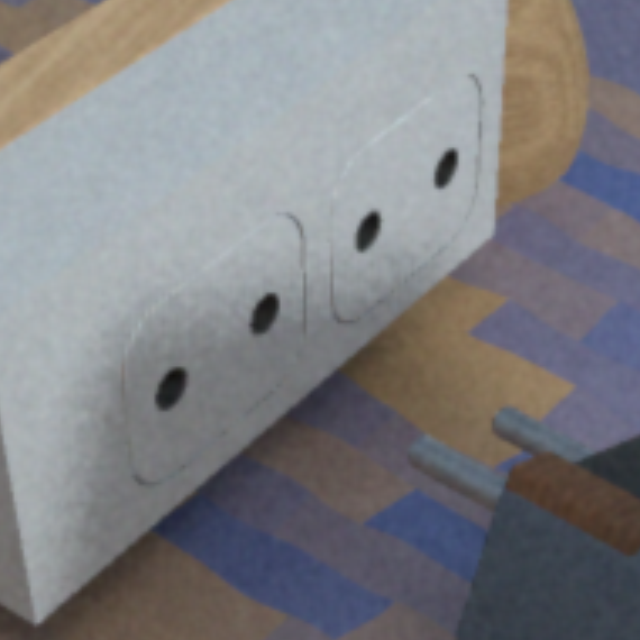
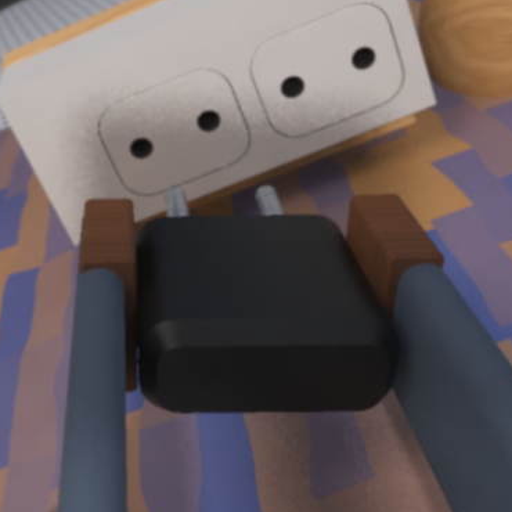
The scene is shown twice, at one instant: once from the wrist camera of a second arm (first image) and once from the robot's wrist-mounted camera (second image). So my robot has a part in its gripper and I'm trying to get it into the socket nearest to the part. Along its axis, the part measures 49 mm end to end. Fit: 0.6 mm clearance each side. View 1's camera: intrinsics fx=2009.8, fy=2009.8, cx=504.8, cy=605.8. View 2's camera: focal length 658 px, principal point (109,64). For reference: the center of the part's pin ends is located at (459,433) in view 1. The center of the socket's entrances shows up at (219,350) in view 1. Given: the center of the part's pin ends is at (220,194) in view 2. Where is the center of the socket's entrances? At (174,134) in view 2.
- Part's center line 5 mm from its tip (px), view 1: (490,450)
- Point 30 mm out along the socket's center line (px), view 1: (404,445)
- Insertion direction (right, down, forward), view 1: [-0.83, -0.44, 0.35]
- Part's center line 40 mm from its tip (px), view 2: (258,333)
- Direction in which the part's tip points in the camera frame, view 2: [0.01, -0.35, 0.94]
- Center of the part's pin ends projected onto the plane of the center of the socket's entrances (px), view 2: (194,125)
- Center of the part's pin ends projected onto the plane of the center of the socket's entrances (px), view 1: (246,326)
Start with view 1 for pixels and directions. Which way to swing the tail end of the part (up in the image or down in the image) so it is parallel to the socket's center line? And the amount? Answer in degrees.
Up, 2°
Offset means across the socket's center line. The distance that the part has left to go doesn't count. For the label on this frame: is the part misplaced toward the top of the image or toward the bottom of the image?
Top
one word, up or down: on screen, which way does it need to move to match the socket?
down
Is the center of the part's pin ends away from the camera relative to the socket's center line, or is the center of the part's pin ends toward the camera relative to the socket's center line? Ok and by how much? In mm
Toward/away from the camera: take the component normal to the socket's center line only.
Away, 3.5 mm
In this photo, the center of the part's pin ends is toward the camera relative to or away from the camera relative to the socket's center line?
Away
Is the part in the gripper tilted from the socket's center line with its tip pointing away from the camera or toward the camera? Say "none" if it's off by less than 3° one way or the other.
none
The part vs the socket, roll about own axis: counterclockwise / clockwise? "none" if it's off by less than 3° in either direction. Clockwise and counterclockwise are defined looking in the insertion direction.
Clockwise
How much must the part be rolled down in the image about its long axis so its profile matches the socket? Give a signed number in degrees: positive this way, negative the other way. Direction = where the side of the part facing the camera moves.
22
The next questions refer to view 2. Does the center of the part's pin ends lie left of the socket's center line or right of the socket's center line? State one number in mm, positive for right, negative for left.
5.6
